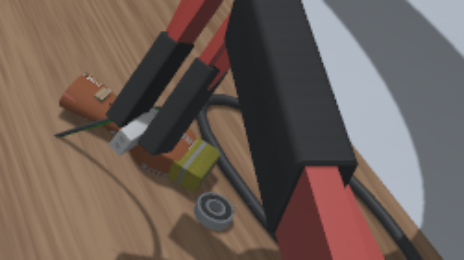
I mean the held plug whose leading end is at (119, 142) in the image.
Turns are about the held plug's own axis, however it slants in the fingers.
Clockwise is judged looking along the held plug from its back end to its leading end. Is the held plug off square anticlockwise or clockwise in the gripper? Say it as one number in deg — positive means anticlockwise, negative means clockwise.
+10
